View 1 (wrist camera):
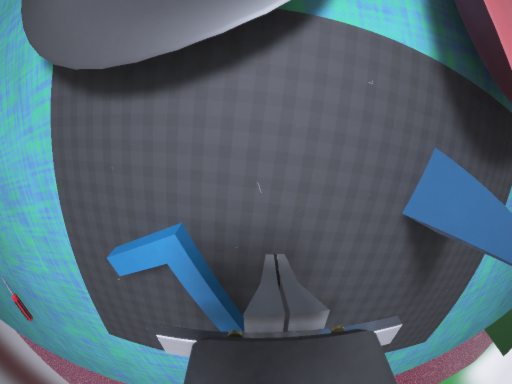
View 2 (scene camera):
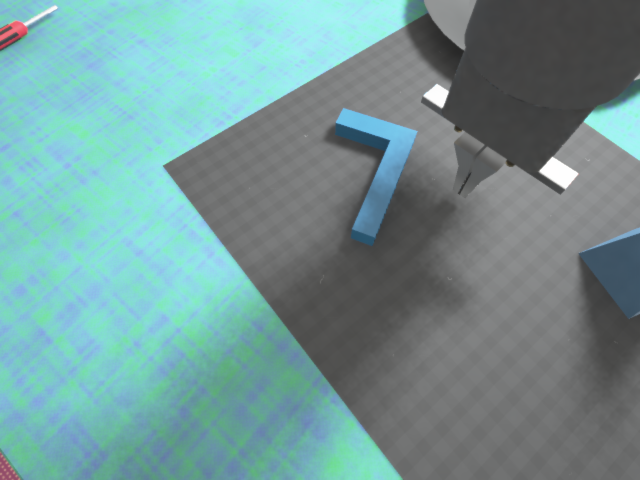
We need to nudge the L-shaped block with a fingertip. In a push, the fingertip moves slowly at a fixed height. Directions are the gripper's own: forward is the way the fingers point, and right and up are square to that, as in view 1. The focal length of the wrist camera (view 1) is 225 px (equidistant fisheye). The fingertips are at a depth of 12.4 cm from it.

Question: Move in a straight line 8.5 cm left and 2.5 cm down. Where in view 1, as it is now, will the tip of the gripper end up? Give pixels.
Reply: (147, 281)

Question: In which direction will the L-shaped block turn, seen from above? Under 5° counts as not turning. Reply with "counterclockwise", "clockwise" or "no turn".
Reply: counterclockwise

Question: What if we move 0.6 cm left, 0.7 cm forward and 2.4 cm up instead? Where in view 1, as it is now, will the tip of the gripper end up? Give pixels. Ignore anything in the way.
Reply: (265, 214)
